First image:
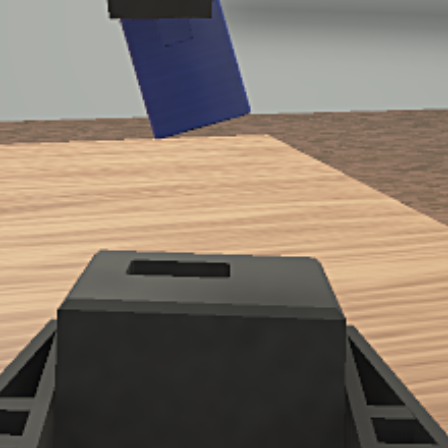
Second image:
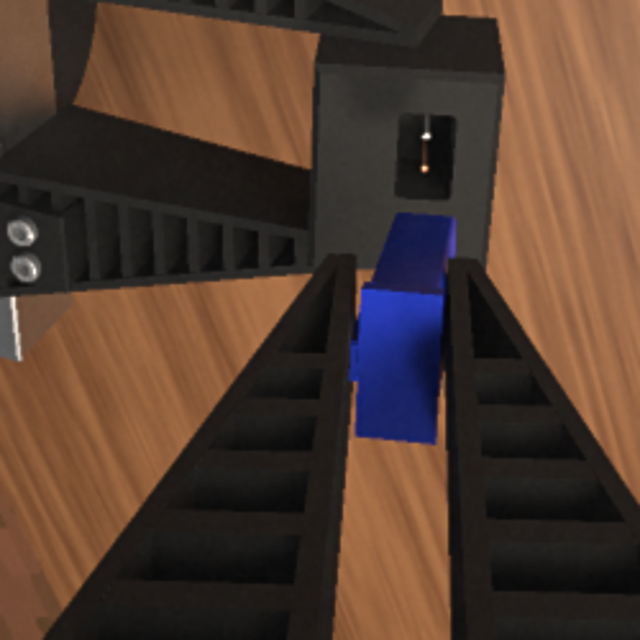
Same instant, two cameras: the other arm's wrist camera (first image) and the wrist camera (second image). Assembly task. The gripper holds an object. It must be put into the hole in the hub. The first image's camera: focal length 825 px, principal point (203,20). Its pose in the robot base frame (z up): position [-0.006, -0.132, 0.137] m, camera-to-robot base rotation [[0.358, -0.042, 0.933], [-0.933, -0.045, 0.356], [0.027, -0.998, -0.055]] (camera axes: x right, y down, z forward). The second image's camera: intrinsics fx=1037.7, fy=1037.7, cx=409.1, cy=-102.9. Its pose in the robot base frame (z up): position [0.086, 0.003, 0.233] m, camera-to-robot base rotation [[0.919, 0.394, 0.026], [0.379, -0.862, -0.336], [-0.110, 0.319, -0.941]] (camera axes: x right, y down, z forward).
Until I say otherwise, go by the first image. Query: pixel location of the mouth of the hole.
(179,268)

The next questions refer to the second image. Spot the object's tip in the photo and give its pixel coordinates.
(423,267)

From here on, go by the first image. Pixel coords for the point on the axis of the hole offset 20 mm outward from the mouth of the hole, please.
(183,136)

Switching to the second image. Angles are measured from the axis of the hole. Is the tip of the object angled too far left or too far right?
Too far right

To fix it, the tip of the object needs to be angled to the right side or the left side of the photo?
It needs to be angled to the left side.

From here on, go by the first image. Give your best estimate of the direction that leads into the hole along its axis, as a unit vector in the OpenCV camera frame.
[-0.03, 1.00, -0.04]

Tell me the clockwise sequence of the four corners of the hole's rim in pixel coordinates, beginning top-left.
(131,259), (230,263), (230,278), (124,274)

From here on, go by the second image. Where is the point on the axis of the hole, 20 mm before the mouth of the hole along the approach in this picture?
(425,238)

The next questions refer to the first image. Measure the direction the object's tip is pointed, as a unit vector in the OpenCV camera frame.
[0.27, 0.96, 0.06]

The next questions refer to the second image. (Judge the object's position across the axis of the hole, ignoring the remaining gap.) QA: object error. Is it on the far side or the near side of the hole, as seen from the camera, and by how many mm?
Far side, 3 mm

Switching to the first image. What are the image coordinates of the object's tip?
(203,122)

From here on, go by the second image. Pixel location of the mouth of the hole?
(425,157)

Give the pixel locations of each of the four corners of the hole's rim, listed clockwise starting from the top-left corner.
(399,112), (457,115), (450,201), (393,198)

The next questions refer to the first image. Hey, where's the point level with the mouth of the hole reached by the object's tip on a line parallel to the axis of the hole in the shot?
(198,269)

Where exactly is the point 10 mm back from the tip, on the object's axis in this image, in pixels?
(184,59)

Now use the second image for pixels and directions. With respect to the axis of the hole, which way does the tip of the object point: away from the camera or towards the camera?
Away

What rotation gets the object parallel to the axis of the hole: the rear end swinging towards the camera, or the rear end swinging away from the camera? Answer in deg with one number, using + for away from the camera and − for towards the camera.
18

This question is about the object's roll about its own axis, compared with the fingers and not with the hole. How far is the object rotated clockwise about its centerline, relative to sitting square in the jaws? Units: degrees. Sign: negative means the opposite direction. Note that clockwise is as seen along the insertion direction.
1

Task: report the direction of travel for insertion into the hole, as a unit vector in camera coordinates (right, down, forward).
[0.01, -0.32, 0.95]

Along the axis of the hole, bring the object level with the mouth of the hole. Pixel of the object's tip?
(423,174)
